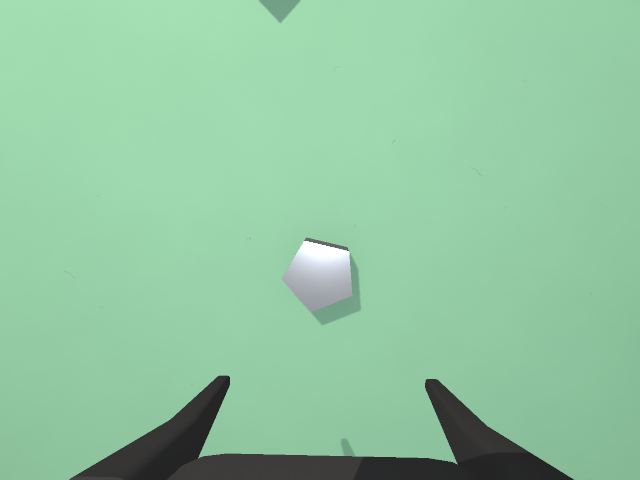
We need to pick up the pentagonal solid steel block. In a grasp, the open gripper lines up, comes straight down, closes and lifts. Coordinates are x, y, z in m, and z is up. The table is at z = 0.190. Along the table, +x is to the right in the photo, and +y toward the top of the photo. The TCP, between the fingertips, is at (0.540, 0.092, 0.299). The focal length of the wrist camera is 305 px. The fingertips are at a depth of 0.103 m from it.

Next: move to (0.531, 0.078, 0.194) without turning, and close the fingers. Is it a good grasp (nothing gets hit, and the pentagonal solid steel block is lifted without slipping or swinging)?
No

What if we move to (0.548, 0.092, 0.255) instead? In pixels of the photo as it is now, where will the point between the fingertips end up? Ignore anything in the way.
(343, 328)

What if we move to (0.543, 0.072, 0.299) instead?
(334, 436)

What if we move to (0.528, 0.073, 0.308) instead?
(286, 454)

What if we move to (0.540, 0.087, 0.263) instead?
(327, 347)

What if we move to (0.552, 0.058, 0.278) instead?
(353, 428)

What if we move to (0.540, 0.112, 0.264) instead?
(327, 295)

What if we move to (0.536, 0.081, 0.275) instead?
(316, 374)

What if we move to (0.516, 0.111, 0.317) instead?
(238, 354)
